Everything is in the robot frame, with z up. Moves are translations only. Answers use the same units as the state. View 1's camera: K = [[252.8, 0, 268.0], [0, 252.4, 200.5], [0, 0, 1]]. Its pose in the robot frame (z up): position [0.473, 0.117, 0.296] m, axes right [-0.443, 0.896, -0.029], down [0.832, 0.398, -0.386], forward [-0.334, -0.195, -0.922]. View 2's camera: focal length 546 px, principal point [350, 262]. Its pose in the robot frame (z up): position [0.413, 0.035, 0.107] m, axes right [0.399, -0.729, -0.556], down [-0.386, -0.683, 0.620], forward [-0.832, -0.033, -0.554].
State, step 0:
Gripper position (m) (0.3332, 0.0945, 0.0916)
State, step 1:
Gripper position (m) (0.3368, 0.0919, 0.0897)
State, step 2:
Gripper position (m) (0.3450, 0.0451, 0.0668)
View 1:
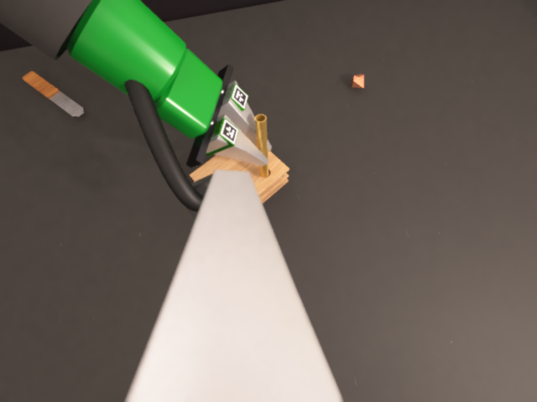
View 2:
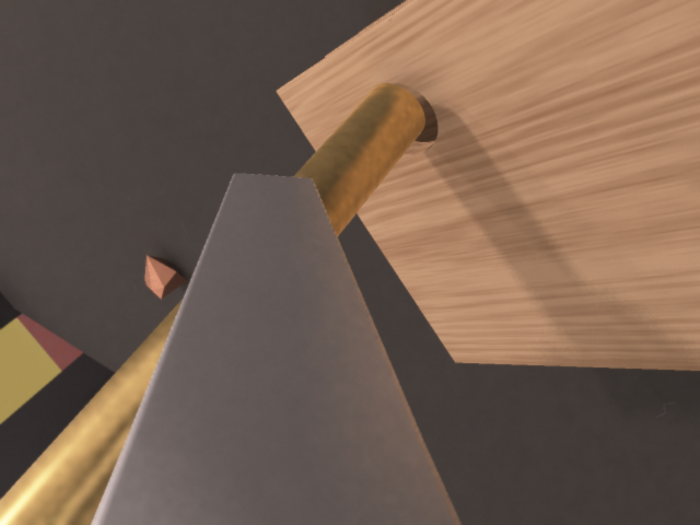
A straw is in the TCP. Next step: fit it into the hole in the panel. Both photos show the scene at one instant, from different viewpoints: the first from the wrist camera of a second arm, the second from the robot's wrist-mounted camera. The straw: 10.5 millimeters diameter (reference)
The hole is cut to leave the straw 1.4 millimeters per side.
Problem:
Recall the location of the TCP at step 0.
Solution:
(0.3332, 0.0945, 0.0916)
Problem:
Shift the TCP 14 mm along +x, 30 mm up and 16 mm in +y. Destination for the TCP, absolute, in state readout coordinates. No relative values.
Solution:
(0.3590, 0.0611, 0.0968)
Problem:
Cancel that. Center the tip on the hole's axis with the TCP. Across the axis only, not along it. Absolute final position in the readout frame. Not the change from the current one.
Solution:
(0.3406, 0.0438, 0.0668)
